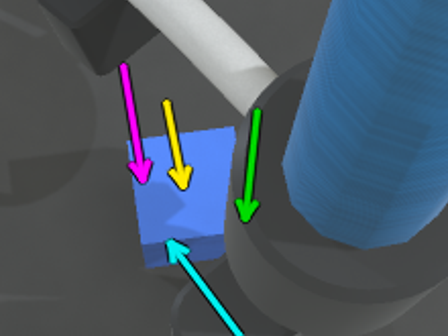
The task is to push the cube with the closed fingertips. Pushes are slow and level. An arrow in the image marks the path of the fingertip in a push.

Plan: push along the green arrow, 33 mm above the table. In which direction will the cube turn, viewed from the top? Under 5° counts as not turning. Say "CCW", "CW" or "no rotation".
CW
